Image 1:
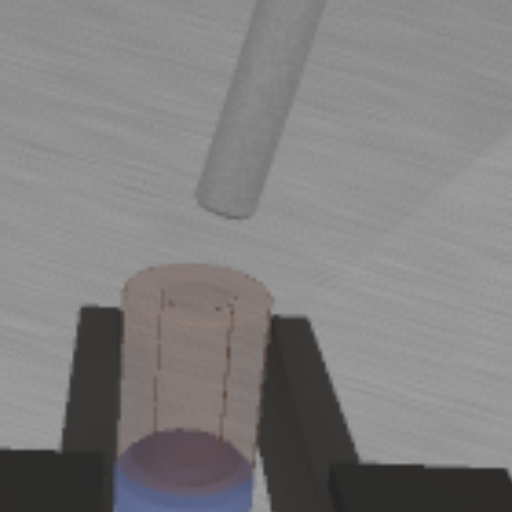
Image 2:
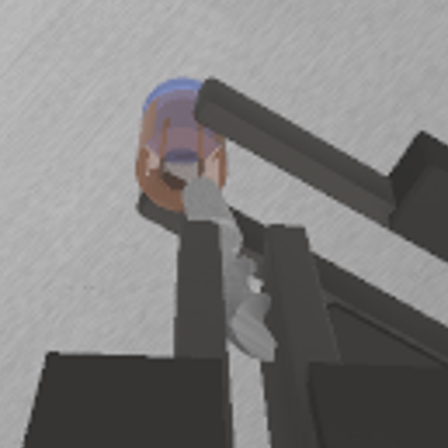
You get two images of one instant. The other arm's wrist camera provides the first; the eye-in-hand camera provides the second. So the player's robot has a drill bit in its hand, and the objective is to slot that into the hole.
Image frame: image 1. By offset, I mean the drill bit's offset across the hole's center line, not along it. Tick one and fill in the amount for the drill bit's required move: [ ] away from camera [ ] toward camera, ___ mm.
Away from camera, 3 mm

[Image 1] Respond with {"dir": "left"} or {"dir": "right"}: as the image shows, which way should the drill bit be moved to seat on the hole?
{"dir": "left"}

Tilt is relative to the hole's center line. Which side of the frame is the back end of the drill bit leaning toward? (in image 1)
Right

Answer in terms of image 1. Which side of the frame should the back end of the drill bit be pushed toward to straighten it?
Left

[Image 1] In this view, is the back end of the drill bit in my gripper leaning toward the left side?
No

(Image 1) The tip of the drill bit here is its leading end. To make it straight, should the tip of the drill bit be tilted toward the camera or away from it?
The tip should be tilted 4° away from the camera.

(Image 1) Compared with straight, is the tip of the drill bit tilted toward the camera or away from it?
The tip is tilted 4° toward the camera.

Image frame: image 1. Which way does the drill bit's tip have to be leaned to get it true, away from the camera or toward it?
Away
